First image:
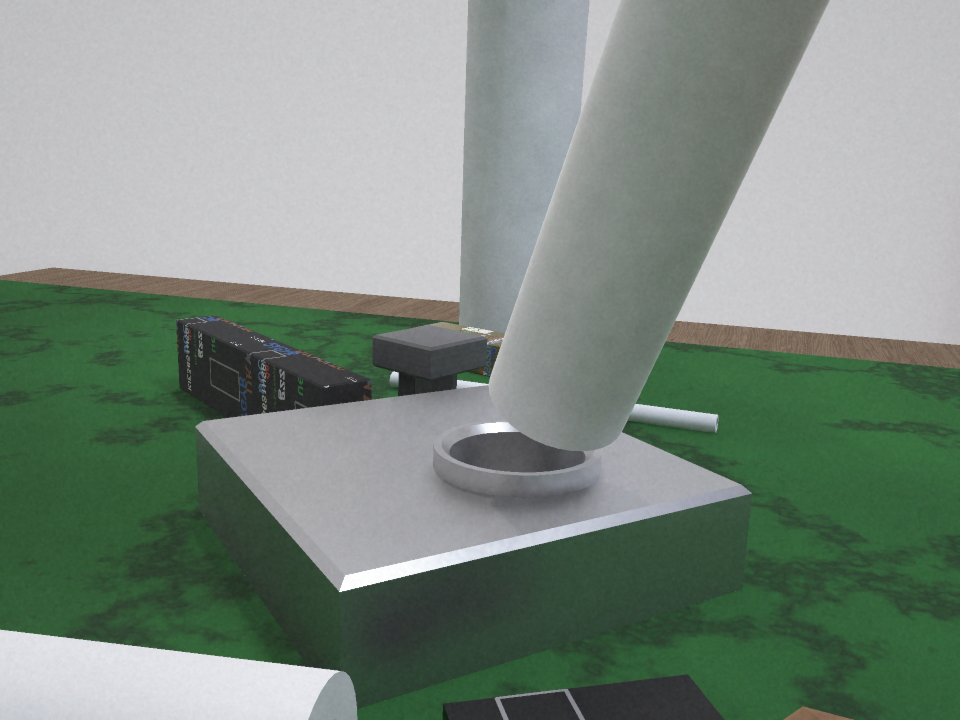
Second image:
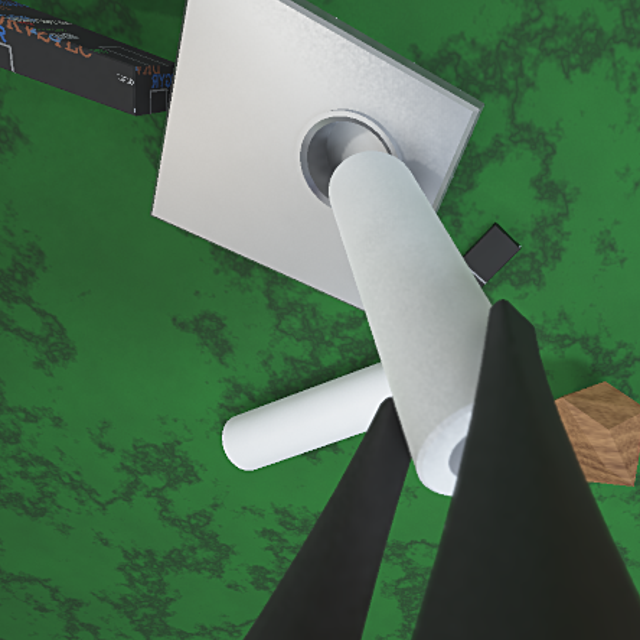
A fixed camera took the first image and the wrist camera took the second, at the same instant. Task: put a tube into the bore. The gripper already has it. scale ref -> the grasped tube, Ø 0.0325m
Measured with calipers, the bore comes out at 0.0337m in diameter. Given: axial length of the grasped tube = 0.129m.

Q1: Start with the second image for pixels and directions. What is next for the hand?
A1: Tilt the tube's back end 24° left and 13° toward the top of the picture, pivoting on its tip. Move the tube 13 mm left and 7 mm toward the top of the picture. Then push it straight in.
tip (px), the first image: (557, 400)
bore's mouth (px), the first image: (517, 445)
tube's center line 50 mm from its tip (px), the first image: (634, 212)
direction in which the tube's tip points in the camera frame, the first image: [-0.25, 0.77, 0.59]
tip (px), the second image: (374, 194)
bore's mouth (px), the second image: (348, 167)
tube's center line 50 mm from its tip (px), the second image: (405, 262)
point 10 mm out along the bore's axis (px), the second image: (340, 172)
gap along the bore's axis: 15 mm
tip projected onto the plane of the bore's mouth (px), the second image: (384, 185)
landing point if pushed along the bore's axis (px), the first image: (553, 463)
